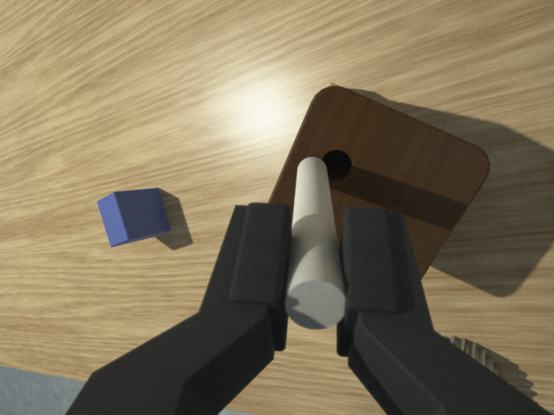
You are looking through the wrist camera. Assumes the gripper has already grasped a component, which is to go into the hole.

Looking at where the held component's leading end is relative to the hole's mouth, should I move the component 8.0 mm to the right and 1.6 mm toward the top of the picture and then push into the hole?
No. Tilt the component's back end 8° to the left and 7° toward the top of the picture, pivoting on its tip. Then make that move, and guide it straight in.
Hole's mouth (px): [336, 165]
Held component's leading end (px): [312, 171]
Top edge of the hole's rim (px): [336, 149]
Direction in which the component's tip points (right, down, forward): [0.08, -0.40, 0.91]
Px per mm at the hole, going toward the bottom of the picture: 2.8

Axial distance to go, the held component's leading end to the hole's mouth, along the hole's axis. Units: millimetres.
Can't tell exactly from nearly end-on: roughly 3 to 17 mm. A side view would help.
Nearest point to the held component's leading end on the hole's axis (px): [335, 167]
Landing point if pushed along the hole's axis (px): [313, 168]
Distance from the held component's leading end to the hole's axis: 8.2 mm
